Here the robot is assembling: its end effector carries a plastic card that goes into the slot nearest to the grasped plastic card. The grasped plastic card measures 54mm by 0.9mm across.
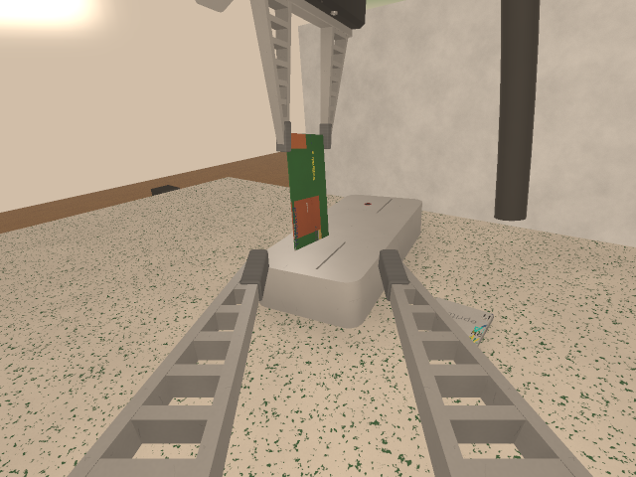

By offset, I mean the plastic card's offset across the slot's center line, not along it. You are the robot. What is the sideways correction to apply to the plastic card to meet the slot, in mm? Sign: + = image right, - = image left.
+15 mm

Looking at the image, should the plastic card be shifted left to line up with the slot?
No

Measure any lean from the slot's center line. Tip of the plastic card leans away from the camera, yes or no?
No

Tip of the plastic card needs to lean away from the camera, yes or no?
Yes

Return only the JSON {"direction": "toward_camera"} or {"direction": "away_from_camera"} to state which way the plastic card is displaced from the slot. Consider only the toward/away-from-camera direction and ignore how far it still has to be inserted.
{"direction": "away_from_camera"}

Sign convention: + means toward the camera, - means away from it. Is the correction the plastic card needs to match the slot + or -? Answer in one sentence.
The correction is +.
